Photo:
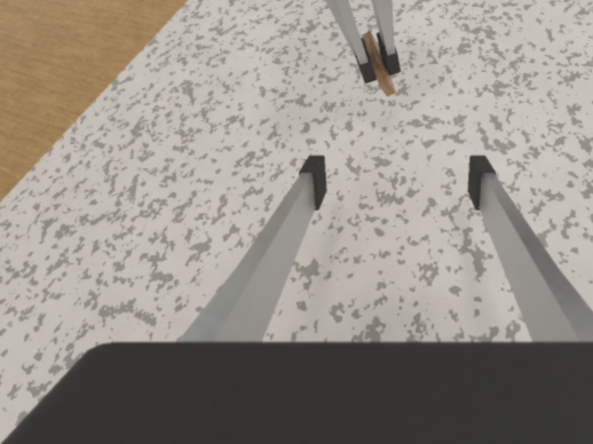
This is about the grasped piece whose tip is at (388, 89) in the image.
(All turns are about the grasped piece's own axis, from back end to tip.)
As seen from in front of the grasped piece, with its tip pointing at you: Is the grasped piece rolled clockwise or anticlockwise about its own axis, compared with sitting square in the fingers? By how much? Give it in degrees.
anticlockwise, 12°
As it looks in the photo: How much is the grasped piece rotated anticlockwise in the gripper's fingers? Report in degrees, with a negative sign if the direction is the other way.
12
